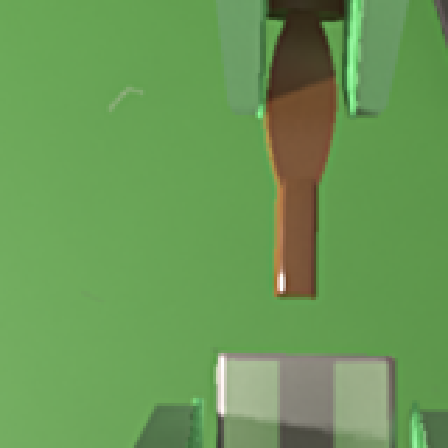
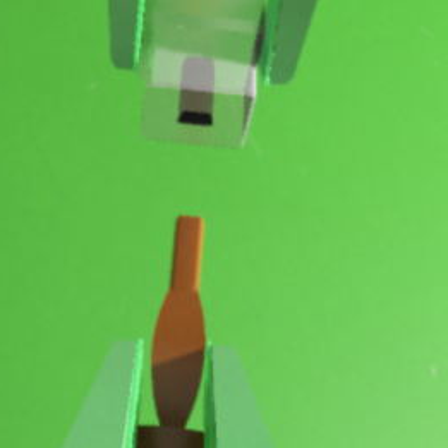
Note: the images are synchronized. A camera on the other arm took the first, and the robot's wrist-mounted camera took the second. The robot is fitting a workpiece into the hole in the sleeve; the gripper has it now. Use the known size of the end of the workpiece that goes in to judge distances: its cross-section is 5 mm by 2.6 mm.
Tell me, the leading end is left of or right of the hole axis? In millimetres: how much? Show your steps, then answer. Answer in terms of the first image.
Leading end at (296, 295), hole at (306, 358)
Gap along the axis ≈ 7.9 mm
Pushed straight in, it lands at (295, 366)
Its miss has a component of 10.9 px left
Scale that way ≈ 9.39 px/mm
Offset = 10.9 / 9.39 = 1.2 mm
Answer: 1.2 mm left
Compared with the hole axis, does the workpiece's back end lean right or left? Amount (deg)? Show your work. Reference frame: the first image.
Leading end at (296, 295)
30 mm back along its center line: (301, 52)
If it were straight, that would be at (297, 41)
The difference has a component of 3.8 px right
At about 8.32 px/mm, that's 3.8 / 8.32 = 0.5 mm
Its back end leans asin(0.5 / 30) = 1° that way, so its leading end points left
Answer: 1° right
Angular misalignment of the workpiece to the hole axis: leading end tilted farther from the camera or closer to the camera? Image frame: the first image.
Closer
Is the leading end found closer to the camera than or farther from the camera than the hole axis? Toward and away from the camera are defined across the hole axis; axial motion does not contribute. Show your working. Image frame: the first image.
The first image: leading end at (296, 295), hole at (306, 358)
The second image: leading end at (189, 218), hole at (195, 118)
Let g be the gap along the axis, d the offset away from the first image's camera, and s the offset to the right in the first image
s ≈ -1.2 mm
In the first image it looks 6.9 mm out along the axis: 1.0 g - 0.06 d = 6.9
In the second image it looks 17.1 mm out along the axis: 0.79 g + 0.61 d - 0.04 s = 17.1
Solving: g = 8.0 mm, d = 17.6 mm
Answer: Farther
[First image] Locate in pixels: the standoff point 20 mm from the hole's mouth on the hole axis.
(307, 162)
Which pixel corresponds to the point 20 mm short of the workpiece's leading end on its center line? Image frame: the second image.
(179, 333)
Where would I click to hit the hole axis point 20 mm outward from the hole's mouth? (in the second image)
(189, 225)
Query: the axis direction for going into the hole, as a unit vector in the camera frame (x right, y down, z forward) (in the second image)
[0.10, -0.80, 0.59]
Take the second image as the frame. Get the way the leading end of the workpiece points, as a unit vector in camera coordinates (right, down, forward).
[0.12, -0.87, 0.48]
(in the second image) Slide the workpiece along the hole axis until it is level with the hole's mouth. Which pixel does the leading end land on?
(191, 180)
